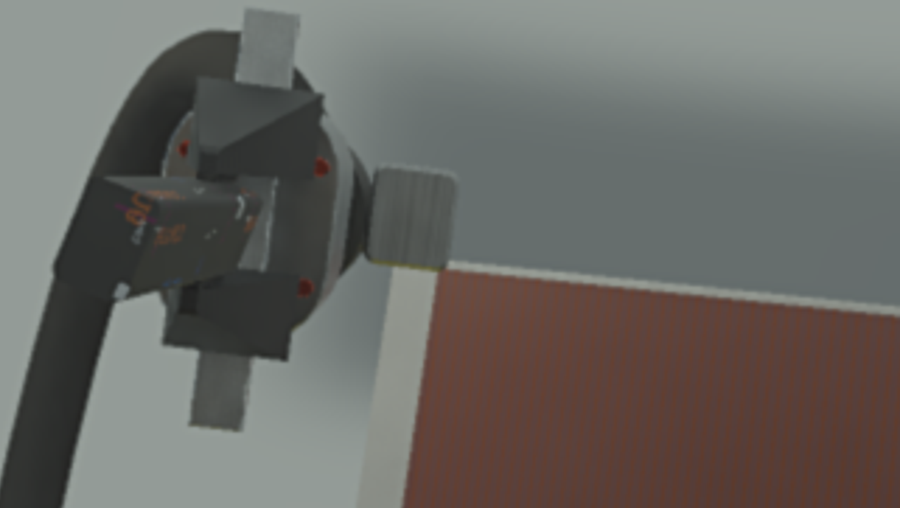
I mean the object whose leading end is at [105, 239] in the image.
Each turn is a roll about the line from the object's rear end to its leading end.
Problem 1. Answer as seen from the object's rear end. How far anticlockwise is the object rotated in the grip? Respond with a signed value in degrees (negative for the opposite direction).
14.7

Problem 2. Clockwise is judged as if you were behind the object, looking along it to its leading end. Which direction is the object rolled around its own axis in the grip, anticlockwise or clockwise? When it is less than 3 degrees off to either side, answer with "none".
anticlockwise
